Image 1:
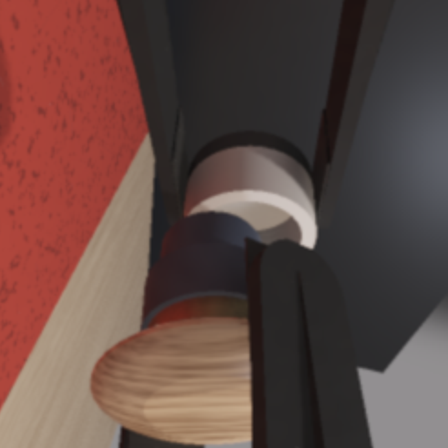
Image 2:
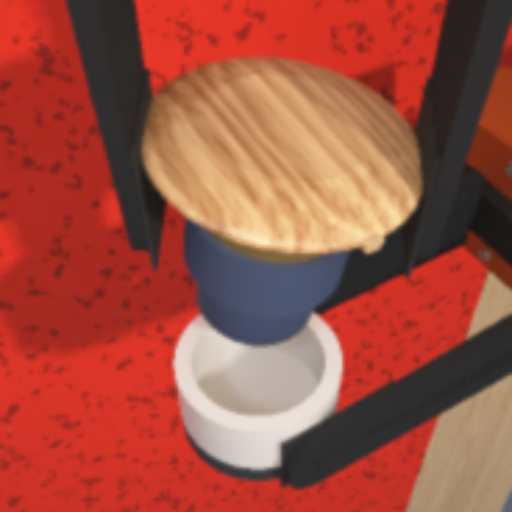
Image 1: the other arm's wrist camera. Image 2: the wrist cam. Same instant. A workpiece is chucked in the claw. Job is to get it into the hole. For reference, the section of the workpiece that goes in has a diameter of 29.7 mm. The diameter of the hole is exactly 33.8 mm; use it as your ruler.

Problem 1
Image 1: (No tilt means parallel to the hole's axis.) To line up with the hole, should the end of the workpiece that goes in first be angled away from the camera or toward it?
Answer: toward
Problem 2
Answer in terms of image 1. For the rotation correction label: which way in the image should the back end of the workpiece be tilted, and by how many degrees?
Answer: Left, 4.1°
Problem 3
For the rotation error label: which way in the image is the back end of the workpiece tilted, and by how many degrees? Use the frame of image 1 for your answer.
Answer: Right, 4.1°
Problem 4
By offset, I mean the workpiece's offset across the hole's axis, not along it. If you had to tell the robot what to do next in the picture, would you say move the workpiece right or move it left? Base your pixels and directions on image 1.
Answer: I'd say move it right.
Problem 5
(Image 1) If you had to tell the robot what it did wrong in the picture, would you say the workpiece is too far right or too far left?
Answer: I'd say it's too far left.
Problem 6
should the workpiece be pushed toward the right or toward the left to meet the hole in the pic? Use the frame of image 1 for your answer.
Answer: toward the right
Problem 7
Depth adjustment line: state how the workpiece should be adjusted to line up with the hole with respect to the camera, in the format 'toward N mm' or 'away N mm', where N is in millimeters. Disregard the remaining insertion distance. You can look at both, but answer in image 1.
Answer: away 5.2 mm
